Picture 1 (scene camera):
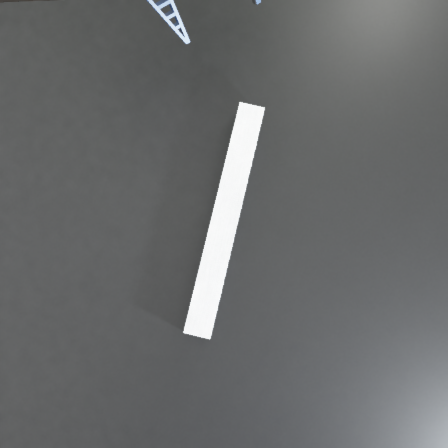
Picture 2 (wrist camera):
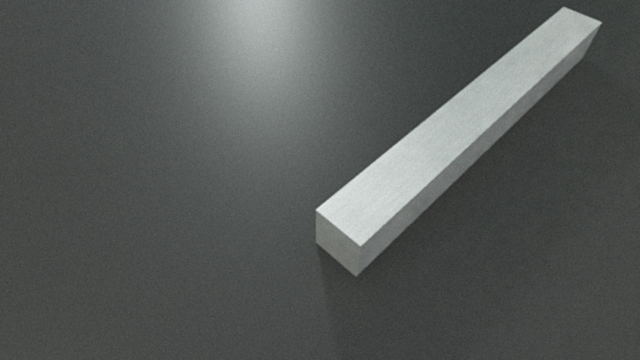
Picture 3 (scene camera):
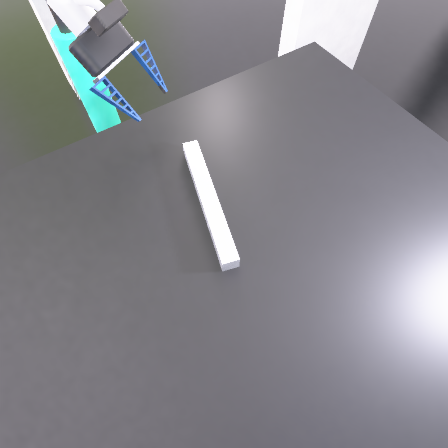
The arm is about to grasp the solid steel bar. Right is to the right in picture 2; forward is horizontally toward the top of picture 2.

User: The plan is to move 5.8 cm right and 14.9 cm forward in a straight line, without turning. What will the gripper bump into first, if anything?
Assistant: Nothing
